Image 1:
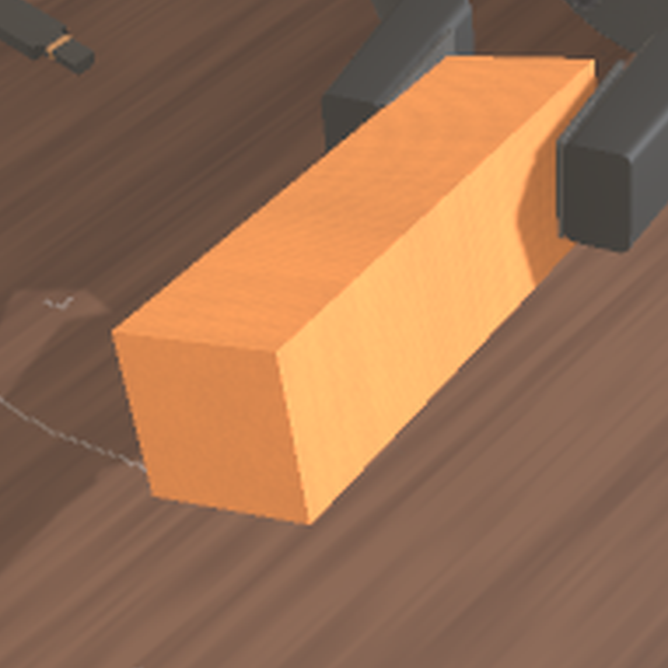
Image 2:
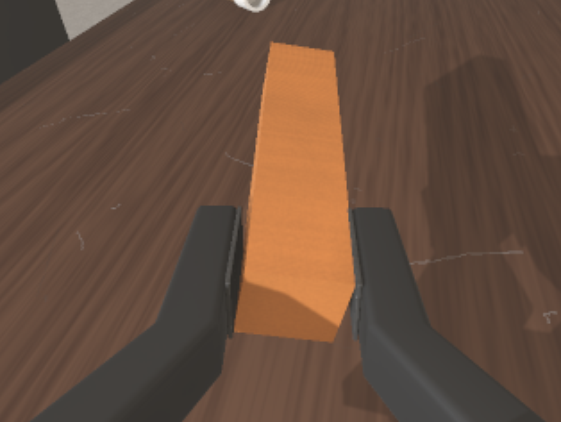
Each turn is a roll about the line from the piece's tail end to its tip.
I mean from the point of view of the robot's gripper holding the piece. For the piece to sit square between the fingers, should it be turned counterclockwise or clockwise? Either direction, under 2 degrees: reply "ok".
counterclockwise
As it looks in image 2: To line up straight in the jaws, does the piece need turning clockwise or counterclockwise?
counterclockwise
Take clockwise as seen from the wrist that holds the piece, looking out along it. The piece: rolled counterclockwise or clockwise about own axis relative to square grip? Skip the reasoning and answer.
clockwise
